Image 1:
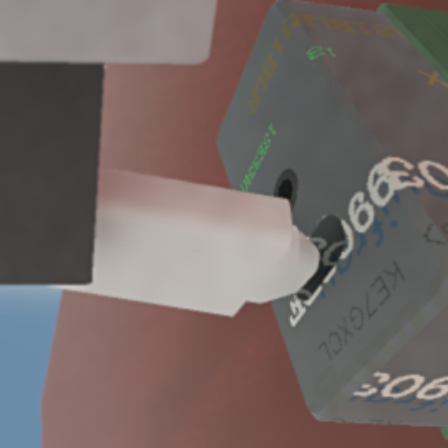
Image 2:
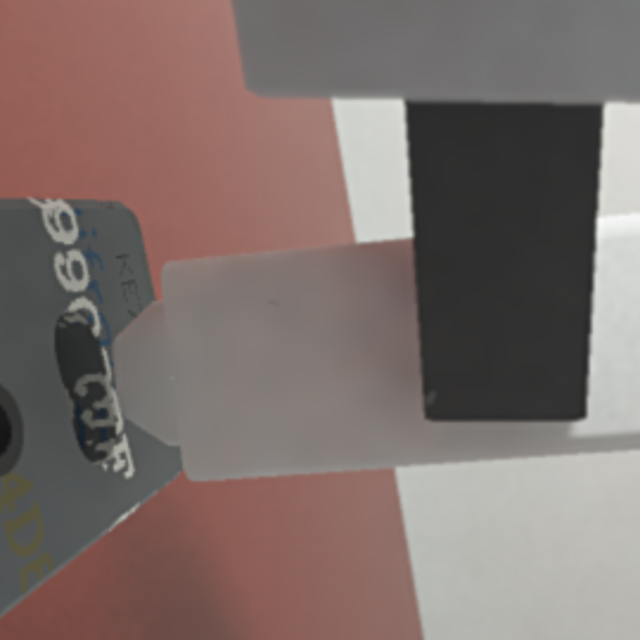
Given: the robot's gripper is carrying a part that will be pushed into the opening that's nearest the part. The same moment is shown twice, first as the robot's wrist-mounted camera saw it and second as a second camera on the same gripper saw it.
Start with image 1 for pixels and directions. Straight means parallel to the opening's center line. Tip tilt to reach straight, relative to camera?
4.8° away from the camera.

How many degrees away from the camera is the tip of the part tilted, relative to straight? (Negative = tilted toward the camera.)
-4.8°

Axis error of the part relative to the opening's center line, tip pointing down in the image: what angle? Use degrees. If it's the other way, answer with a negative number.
4.9

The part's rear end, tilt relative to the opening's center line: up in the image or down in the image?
Up

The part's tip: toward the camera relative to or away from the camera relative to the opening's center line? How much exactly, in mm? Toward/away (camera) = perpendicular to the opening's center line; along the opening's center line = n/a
1.9 mm toward

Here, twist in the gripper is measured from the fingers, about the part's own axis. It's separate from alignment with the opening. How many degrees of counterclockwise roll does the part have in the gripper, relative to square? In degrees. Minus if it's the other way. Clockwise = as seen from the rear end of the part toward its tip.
-27.3

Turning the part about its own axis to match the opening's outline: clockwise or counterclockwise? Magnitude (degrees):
10.0° counterclockwise
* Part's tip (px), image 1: x=303, y=270
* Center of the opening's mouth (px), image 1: x=314, y=259
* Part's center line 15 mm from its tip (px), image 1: x=194, y=251
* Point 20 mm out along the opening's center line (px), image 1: x=174, y=247
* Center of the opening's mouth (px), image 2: x=88, y=388
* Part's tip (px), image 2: x=128, y=377
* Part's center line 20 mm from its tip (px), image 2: x=332, y=359
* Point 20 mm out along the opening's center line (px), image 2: x=306, y=365
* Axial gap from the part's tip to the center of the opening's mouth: 2.6 mm
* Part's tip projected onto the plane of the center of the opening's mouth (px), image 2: x=101, y=379
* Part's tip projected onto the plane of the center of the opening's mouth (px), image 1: x=321, y=271
